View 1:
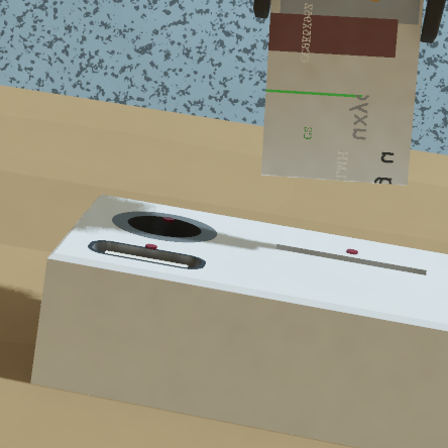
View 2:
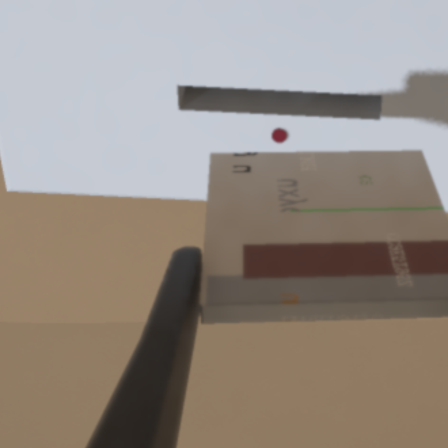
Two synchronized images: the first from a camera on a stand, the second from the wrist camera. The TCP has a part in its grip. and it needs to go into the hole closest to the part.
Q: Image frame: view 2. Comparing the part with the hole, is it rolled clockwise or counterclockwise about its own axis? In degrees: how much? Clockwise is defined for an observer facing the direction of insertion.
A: counterclockwise, 1°
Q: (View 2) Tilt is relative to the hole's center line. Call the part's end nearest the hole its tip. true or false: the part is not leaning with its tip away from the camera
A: false
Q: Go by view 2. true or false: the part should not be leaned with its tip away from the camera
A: true
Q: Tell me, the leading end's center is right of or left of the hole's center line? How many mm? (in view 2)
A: right, 5.0 mm
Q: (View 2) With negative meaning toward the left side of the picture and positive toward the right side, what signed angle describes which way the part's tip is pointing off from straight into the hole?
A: -5°
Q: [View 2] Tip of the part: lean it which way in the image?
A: Right
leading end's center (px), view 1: (333, 178)
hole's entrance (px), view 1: (350, 259)
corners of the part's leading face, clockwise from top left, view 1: (262, 171), (407, 181), (407, 185), (261, 175)
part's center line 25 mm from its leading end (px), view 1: (344, 32)
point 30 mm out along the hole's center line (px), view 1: (382, 85)
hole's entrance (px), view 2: (279, 102)
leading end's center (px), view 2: (316, 159)
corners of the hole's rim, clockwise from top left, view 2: (176, 85), (382, 95), (380, 120), (178, 110)
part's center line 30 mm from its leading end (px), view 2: (338, 298)
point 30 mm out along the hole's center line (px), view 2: (260, 243)
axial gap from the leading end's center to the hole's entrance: 13.3 mm
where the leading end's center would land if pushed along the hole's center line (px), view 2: (320, 103)
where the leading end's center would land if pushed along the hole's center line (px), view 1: (320, 254)
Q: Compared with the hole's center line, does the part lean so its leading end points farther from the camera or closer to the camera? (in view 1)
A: farther
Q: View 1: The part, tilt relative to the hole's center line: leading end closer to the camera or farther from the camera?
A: farther
